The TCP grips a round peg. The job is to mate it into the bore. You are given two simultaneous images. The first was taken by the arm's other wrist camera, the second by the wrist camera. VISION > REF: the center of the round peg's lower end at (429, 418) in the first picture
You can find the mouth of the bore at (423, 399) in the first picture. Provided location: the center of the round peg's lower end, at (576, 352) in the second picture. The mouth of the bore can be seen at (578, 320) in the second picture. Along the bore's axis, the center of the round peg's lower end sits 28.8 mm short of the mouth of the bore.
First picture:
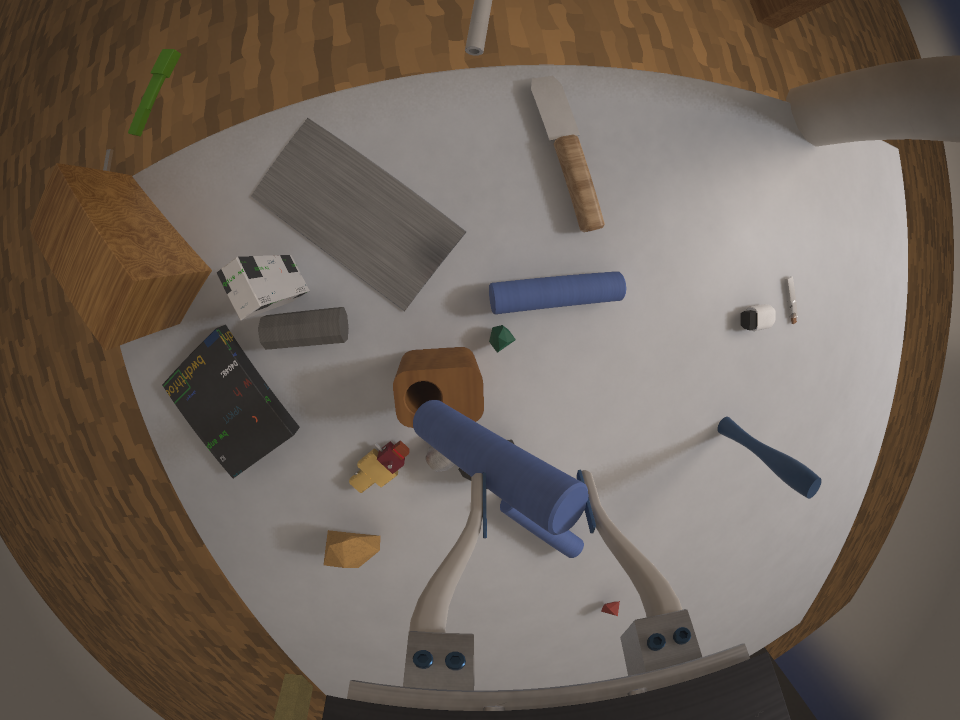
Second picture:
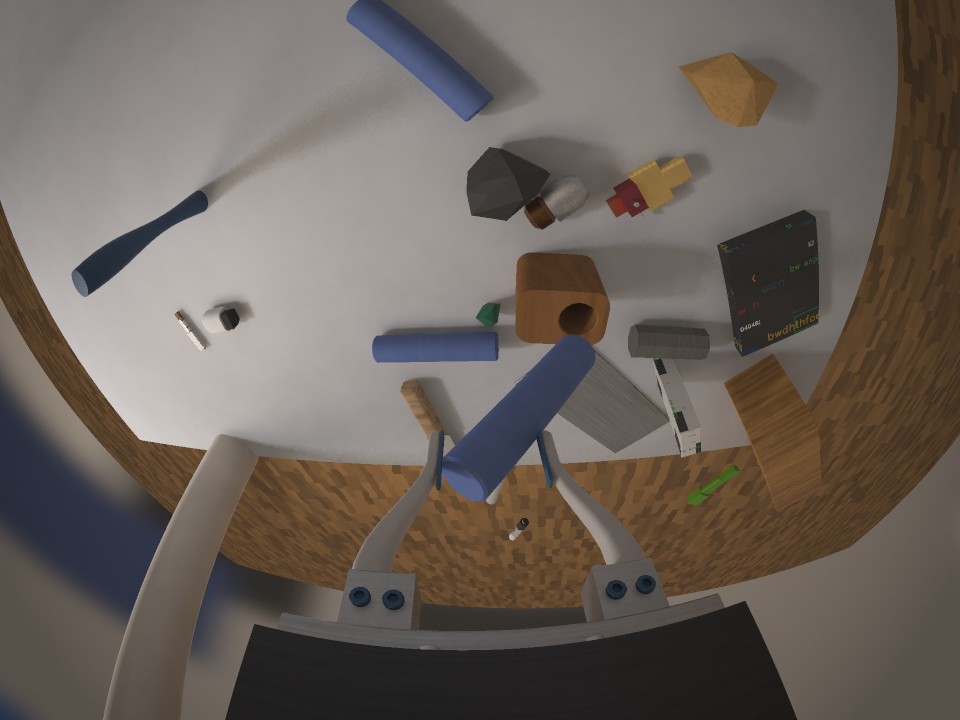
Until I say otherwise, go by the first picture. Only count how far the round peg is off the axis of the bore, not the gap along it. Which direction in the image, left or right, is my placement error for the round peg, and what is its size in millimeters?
Right, 4 mm

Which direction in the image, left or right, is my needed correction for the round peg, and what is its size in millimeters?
Left, 4 mm

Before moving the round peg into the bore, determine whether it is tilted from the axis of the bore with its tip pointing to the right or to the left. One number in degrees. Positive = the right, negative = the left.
-32

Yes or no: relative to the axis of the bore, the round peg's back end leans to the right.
yes
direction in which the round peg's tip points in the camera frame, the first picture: [-0.61, -0.23, 0.76]
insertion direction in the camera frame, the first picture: [-0.11, -0.27, 0.96]
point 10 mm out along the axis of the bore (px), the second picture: (580, 330)
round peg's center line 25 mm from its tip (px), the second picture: (554, 378)
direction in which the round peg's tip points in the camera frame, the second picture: [0.59, -0.49, 0.64]
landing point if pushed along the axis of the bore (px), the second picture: (570, 320)
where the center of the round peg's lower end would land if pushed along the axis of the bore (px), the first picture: (430, 398)
